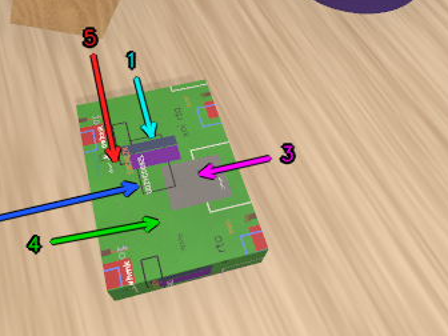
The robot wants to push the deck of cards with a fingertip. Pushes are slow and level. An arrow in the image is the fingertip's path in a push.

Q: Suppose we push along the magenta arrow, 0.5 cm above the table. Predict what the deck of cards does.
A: It slides along with almost no turn.
